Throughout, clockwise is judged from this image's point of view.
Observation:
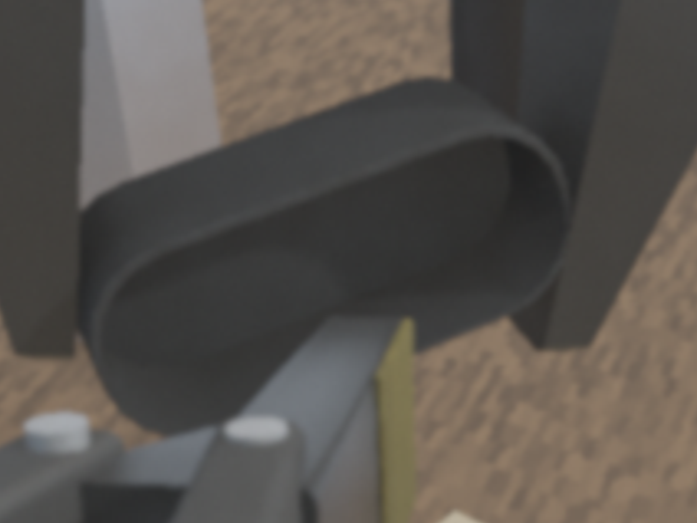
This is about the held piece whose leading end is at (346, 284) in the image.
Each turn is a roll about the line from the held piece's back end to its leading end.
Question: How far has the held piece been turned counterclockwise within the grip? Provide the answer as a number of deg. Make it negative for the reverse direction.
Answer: +21.9

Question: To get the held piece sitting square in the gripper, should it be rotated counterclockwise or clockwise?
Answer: clockwise
